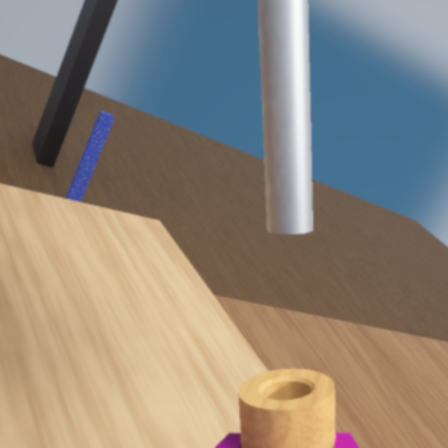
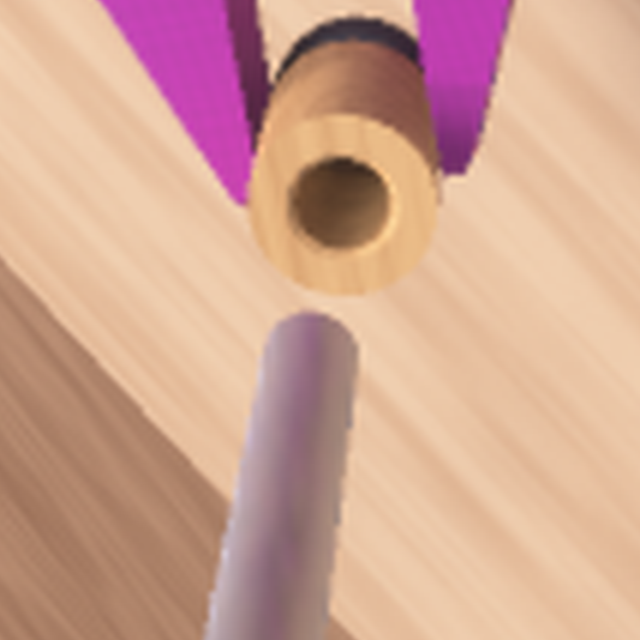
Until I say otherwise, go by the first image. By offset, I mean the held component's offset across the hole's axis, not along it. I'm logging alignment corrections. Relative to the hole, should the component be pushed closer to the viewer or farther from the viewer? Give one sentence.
It should be pushed closer to the viewer.

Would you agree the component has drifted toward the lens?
No

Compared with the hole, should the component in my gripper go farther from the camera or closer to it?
It should go closer to the camera.

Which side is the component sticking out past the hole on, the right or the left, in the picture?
right
